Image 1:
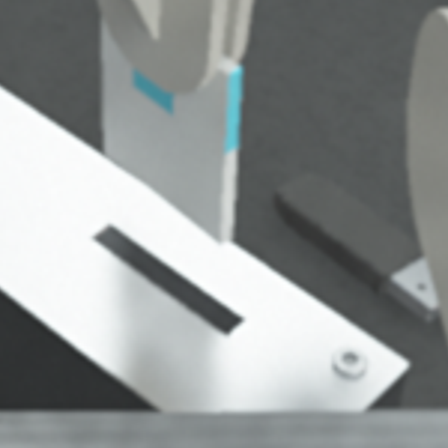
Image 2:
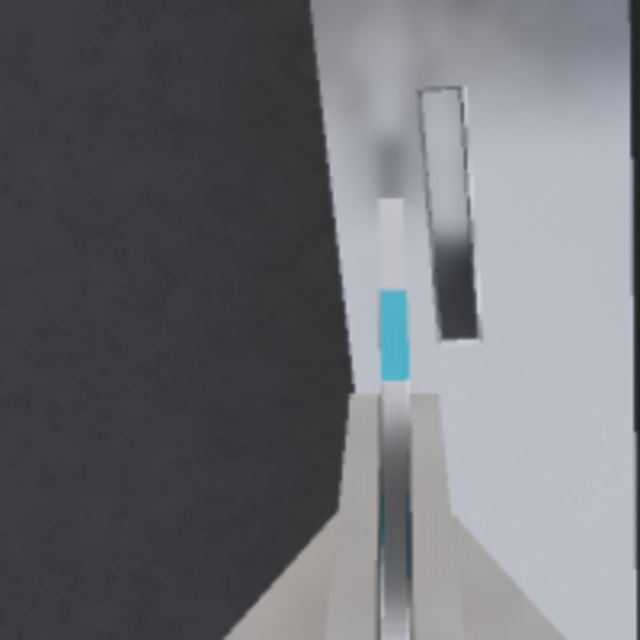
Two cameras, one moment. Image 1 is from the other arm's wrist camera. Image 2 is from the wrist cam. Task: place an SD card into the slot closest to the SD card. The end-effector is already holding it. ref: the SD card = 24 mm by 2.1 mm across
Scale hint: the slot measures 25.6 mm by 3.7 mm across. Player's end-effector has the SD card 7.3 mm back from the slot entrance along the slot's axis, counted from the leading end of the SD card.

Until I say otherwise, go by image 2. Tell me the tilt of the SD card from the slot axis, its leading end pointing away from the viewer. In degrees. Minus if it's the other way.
0

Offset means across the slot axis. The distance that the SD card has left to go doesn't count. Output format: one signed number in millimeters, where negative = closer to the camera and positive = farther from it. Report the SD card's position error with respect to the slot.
6

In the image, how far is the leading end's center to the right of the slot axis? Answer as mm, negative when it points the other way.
-6

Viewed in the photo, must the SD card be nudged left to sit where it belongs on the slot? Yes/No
No

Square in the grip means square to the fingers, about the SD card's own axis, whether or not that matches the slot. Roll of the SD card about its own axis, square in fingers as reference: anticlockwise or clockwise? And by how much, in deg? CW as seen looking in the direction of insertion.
0°

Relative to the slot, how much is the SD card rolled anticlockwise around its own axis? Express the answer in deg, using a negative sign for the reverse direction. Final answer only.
-5

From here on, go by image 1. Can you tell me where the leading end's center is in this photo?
(165, 197)

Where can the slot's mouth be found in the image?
(165, 277)

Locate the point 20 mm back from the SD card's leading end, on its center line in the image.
(167, 93)

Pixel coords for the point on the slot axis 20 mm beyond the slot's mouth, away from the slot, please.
(167, 177)

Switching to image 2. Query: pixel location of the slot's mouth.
(451, 222)

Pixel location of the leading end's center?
(391, 318)

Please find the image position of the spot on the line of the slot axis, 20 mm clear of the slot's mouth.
(461, 322)

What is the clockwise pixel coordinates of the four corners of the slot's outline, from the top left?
(421, 93), (462, 90), (479, 340), (441, 343)

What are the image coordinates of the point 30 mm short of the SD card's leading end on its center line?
(395, 502)

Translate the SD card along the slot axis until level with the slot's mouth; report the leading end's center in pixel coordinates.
(390, 282)

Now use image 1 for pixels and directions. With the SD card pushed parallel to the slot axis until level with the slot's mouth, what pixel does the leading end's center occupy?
(165, 231)

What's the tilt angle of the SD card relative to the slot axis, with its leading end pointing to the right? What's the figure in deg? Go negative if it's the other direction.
0

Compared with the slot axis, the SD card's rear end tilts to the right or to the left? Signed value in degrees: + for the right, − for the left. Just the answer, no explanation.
0
